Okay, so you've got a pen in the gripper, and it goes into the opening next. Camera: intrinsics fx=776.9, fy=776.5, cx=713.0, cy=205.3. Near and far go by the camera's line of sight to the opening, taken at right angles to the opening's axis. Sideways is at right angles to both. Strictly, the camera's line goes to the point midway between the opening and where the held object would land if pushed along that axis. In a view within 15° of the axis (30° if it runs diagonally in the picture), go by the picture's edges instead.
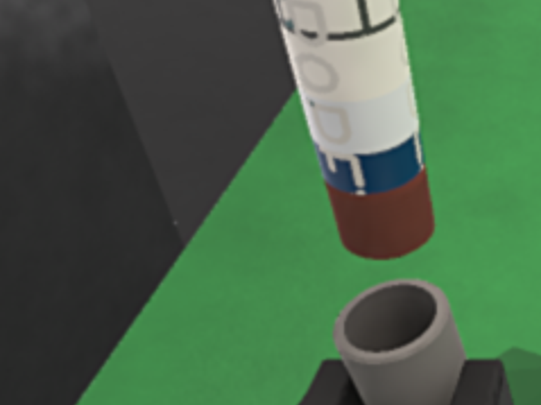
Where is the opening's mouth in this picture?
(390, 316)
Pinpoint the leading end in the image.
(390, 235)
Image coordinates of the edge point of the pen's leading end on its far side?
(381, 215)
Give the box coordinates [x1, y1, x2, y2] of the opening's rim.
[343, 284, 436, 352]
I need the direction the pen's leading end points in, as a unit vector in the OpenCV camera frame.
[-0.11, 0.76, 0.64]
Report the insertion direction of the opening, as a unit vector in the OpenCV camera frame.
[0.00, 0.75, 0.66]
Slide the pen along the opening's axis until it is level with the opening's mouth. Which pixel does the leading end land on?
(423, 324)
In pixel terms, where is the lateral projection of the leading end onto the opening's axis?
(354, 228)
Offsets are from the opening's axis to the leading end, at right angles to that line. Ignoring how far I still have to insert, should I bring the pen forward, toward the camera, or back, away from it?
I should bring it back.
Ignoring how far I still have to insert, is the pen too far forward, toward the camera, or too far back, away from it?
It's too far forward.
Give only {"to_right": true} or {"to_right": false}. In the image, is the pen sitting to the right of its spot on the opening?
{"to_right": true}
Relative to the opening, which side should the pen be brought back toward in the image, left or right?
Left
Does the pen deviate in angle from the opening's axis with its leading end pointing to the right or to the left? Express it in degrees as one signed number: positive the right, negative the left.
-6
